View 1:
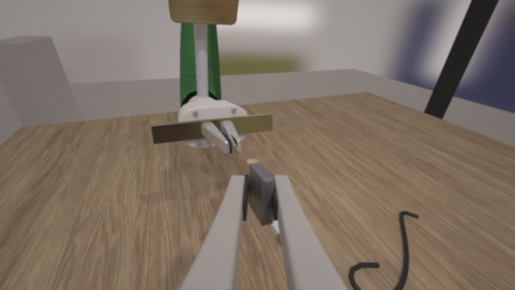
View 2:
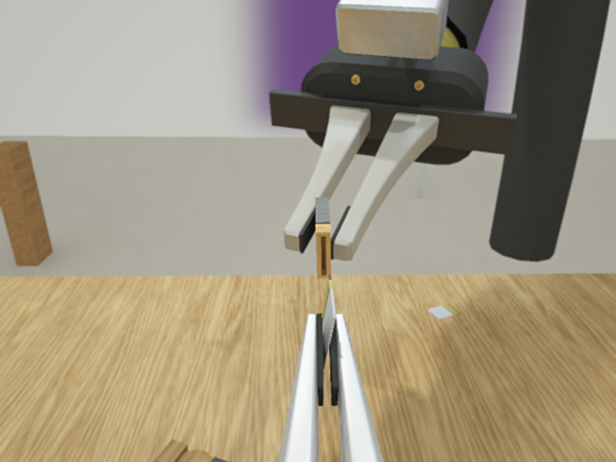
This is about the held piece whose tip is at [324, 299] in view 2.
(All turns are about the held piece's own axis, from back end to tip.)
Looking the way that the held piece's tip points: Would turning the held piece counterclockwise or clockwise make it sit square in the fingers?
Counterclockwise
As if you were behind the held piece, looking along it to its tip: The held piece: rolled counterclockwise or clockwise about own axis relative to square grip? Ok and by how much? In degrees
Clockwise, 10°
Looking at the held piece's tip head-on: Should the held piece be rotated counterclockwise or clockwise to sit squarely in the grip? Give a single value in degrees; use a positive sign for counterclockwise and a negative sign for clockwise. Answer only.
-10
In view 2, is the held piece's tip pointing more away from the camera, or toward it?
Away
